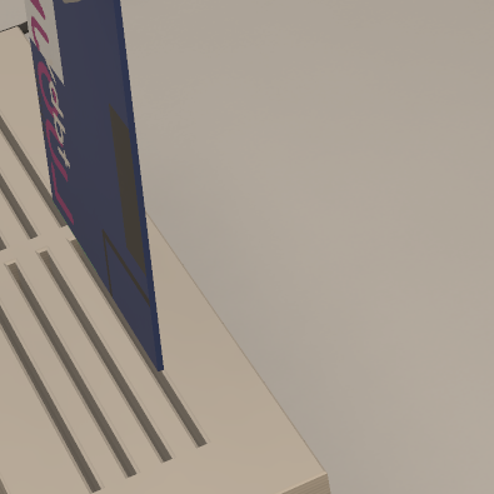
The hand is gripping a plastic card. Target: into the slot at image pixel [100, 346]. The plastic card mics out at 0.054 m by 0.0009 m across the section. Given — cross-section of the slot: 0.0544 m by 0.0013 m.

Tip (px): (104, 280)
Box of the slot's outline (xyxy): [40, 251, 169, 455]
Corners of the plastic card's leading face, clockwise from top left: (55, 206), (60, 204), (161, 365), (154, 367)
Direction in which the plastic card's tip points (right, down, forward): [0.05, 0.89, 0.45]
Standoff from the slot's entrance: 12.1 mm
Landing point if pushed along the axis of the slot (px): (118, 340)
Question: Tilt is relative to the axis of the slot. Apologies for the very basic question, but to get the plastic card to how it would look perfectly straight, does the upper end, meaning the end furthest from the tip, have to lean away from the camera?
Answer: No
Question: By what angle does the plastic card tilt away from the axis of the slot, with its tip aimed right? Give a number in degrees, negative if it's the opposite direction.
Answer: -5
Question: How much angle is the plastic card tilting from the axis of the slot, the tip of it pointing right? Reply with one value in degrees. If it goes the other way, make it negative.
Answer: -5
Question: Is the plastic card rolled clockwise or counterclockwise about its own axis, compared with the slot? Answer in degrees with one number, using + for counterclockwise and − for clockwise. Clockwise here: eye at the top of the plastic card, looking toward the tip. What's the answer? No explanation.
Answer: -3
